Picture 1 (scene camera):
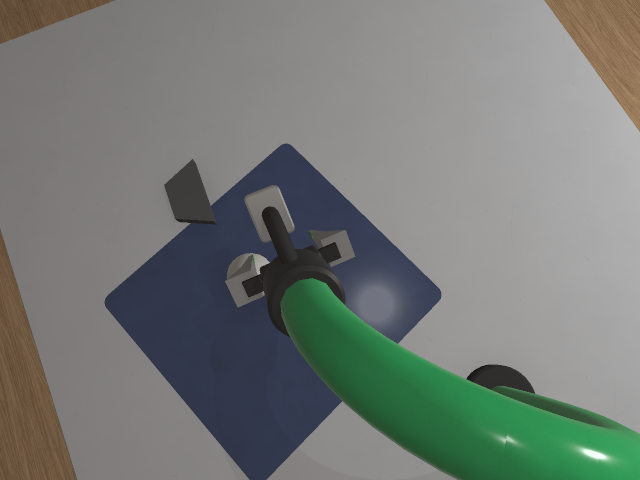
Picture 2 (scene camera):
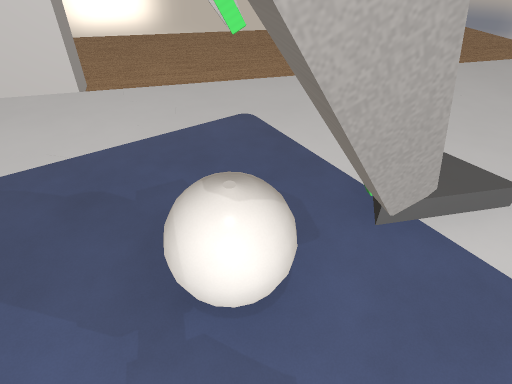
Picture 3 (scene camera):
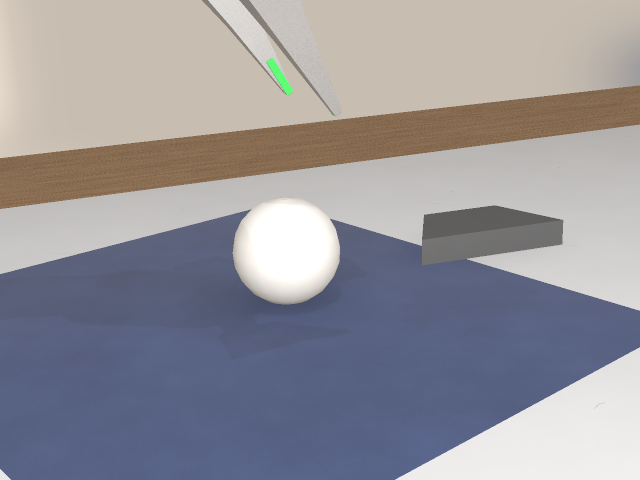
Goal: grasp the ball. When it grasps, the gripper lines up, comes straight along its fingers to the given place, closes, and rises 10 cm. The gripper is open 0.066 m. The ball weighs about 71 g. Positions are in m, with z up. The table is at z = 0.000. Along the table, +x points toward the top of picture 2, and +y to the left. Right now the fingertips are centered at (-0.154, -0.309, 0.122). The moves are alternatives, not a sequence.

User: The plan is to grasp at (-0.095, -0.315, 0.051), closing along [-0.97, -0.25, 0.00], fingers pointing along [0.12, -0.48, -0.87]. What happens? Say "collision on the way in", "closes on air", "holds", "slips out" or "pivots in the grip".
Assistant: slips out

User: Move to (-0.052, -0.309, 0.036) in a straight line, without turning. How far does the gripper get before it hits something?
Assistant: About 0.107 m

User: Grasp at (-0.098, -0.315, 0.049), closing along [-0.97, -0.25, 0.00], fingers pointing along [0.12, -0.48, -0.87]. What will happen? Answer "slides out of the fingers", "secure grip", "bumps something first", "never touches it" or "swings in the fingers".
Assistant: slides out of the fingers

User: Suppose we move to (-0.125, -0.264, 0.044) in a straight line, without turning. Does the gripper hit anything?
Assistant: No

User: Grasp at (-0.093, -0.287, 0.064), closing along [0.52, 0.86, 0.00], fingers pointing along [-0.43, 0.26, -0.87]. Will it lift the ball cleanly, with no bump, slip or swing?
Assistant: No.

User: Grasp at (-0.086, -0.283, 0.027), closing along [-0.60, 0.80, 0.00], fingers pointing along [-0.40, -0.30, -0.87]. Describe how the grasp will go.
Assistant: A finger catches its edge, and pushes it aside.
